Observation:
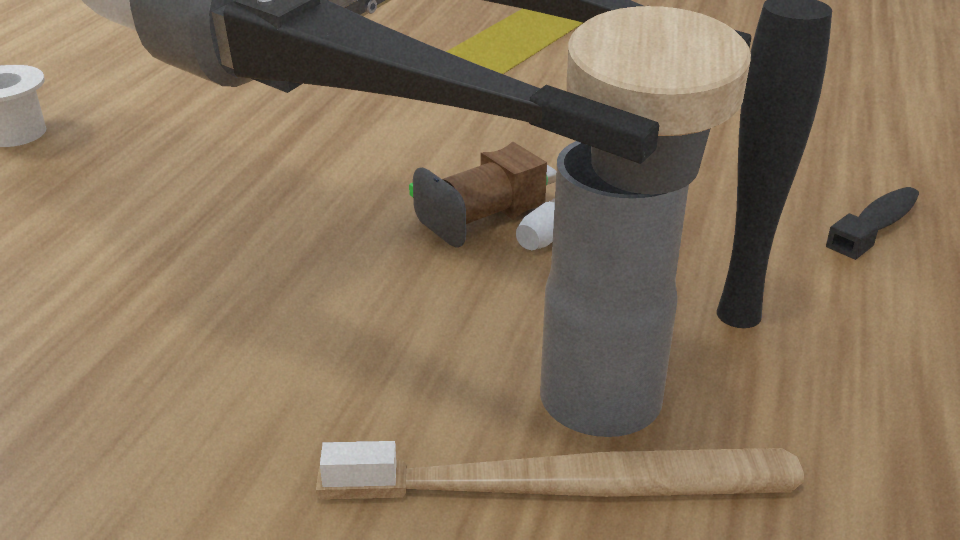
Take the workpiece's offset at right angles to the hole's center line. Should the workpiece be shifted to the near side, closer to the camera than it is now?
No

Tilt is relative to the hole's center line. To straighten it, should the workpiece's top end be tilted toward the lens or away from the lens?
Away from the lens, 6 degrees.

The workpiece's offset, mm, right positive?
5.9 mm

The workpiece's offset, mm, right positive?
5.9 mm
